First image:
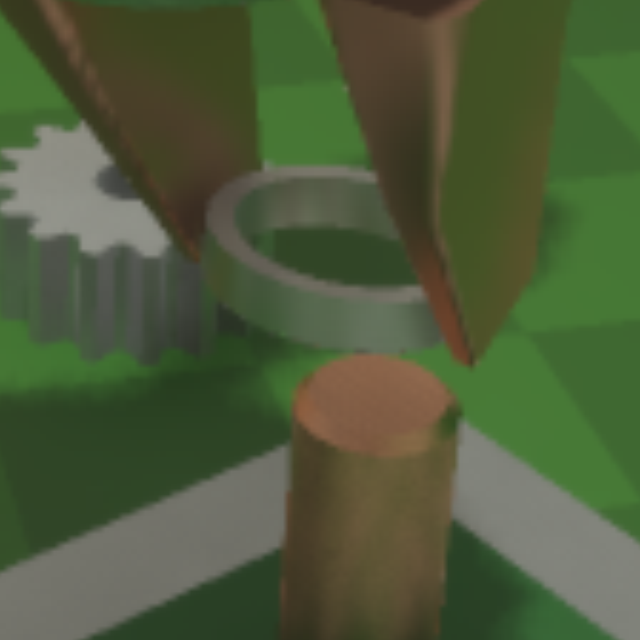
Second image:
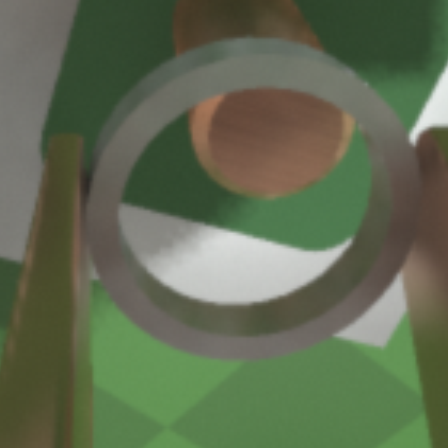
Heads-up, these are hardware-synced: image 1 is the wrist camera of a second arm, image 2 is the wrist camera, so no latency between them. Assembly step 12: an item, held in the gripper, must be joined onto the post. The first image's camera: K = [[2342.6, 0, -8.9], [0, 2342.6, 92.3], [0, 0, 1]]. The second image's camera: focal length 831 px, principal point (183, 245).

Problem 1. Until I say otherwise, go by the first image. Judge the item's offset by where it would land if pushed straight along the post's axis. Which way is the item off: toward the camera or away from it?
Away from the camera, 2.5 mm.
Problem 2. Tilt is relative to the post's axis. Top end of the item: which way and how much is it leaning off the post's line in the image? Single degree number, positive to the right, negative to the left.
4°
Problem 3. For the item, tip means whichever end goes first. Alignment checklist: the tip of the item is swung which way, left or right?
left
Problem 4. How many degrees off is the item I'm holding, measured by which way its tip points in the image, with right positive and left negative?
-4°
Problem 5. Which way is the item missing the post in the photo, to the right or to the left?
It's missing it to the left.
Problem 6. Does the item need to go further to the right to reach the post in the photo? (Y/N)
Y
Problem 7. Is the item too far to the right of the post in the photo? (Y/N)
N
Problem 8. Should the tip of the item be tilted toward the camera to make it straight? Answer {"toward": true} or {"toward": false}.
{"toward": false}
